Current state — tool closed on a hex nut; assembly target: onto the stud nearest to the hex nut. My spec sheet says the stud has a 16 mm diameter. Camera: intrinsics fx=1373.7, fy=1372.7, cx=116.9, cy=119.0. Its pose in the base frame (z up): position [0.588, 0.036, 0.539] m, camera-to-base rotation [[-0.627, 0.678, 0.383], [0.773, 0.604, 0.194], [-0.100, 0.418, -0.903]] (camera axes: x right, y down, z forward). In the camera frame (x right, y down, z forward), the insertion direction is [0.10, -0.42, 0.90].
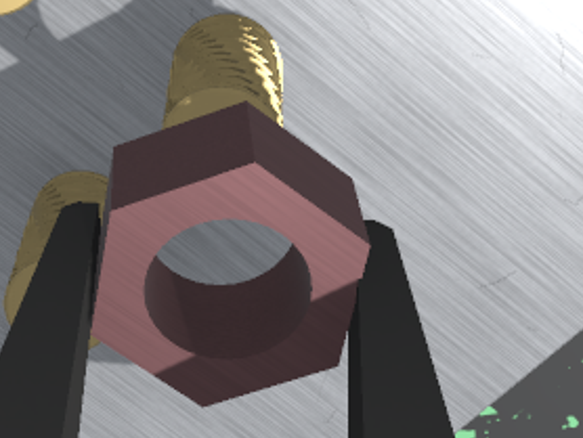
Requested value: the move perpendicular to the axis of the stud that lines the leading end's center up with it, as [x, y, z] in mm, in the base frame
[3.3, 1.7, 0.0]
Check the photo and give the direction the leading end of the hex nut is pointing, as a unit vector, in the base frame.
[0.02, -0.09, -1.00]
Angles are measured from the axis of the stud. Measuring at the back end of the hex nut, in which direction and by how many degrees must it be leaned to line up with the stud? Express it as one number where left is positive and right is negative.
+5°
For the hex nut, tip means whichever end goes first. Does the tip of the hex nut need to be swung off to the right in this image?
Yes.
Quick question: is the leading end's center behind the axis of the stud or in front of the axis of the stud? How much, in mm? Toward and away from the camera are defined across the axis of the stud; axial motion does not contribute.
In front, 3.6 mm
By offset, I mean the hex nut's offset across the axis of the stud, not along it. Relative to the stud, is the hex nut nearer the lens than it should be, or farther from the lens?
Nearer
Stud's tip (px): (221, 144)
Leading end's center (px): (221, 220)
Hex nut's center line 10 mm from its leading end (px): (225, 271)
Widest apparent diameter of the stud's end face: 114 px
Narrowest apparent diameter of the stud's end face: 102 px
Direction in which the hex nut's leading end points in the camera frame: [0.02, -0.45, 0.89]
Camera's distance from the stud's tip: 17.5 cm
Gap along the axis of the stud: 26.5 mm
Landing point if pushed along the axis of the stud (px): (227, 118)
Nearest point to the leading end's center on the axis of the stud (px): (213, 248)
